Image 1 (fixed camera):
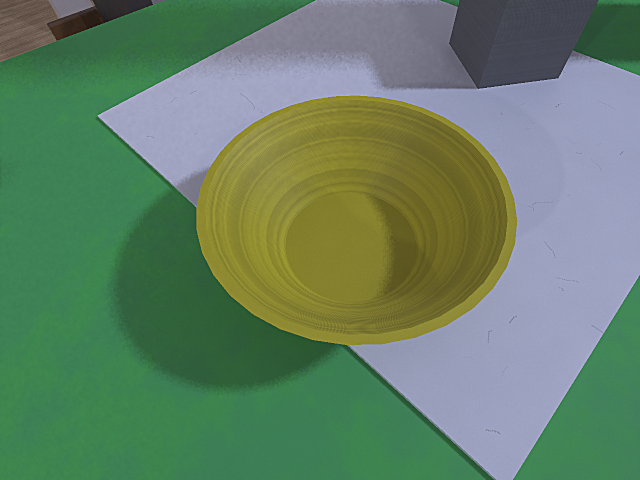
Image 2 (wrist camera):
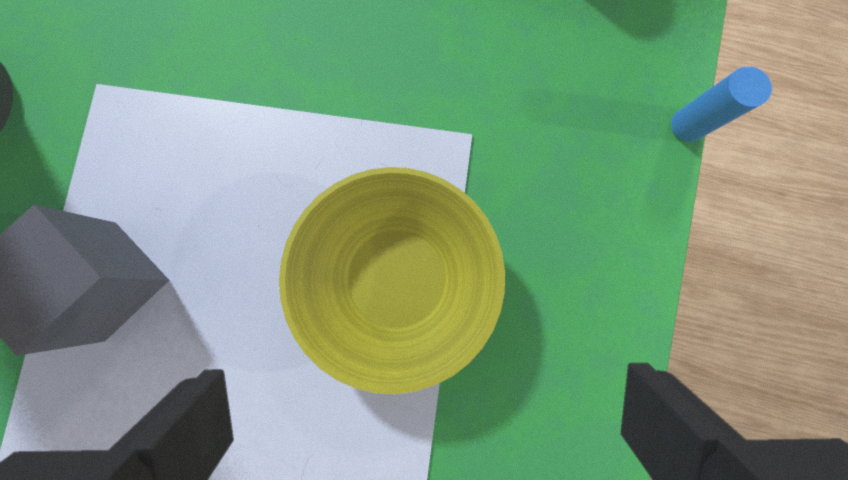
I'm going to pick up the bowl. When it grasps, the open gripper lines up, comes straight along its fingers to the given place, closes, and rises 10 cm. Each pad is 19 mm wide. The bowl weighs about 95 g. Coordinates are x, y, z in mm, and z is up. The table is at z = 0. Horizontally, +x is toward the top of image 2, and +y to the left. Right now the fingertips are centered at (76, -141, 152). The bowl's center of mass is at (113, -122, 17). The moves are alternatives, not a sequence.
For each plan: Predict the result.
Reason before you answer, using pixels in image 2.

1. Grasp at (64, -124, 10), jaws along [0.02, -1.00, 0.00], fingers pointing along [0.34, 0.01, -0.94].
Open fingertips: (314, 357) and (481, 354)
Their height above the table: 10 mm
Way in: clear.
The fingers overlap it by 33 mm from their tips.
They meet a corner or a slope.
That's too steep for friction to hold.
Answer: It slips out as the fingers close.

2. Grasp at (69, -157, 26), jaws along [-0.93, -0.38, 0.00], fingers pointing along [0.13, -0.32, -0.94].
Open fingertips: (419, 269) and (488, 440)
Their height above the table: 26 mm
Way in: clear.
The fingers overlap it by 18 mm from their tips.
Width at the pads: 18 mm
Once gripped, the pads press on it about 25° from head-on.
Weight: about 95 g
Center of mass: (395, 277)
That's more twist than the pads can resist.
Answer: It swings in the fingers, since they grip too far from its center of mass.
